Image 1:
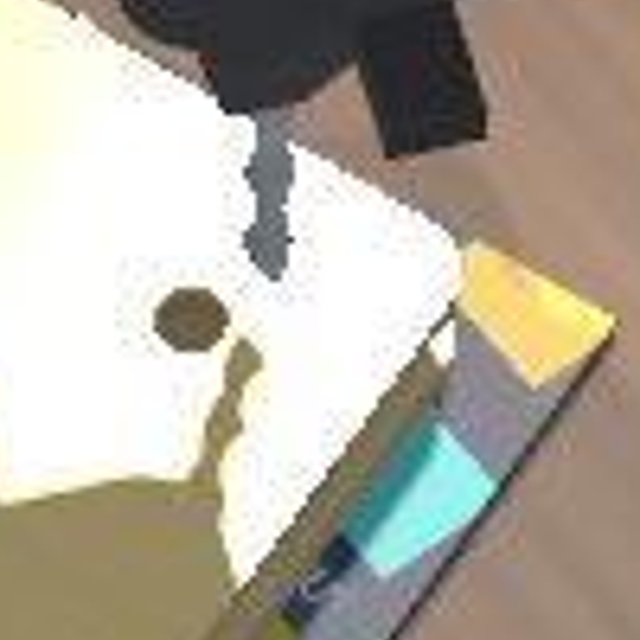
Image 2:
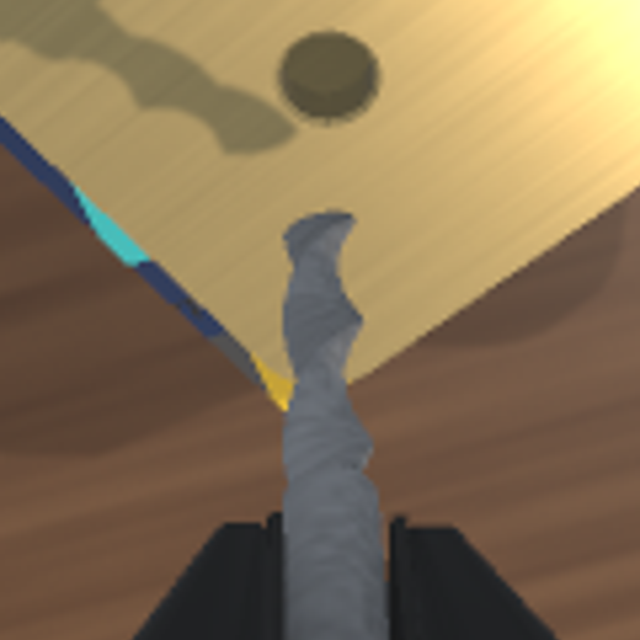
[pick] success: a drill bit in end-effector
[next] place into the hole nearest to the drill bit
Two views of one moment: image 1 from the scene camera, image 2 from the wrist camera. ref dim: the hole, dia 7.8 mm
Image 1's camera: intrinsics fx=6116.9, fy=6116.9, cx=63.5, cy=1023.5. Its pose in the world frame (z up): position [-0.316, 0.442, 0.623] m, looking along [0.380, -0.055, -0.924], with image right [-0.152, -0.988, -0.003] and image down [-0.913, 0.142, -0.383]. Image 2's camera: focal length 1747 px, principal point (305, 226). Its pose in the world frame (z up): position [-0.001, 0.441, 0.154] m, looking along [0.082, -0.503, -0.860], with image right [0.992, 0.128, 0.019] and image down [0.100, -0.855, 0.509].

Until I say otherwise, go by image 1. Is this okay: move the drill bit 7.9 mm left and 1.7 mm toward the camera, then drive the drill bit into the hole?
Yes. It's already straight, so go ahead.
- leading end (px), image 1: (265, 261)
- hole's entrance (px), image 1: (191, 319)
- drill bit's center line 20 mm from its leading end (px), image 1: (266, 170)
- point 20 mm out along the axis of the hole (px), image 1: (194, 229)
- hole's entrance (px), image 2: (327, 79)
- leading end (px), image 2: (319, 228)
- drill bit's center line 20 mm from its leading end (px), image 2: (325, 369)
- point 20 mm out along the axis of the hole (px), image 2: (336, 199)
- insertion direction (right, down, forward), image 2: [-0.02, -0.51, 0.86]
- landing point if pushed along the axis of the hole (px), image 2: (316, 165)
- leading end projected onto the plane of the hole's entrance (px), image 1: (262, 308)
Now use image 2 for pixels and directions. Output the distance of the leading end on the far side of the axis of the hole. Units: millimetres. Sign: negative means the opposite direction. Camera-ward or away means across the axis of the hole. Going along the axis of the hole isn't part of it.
8.0
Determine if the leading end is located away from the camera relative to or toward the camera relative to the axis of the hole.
away
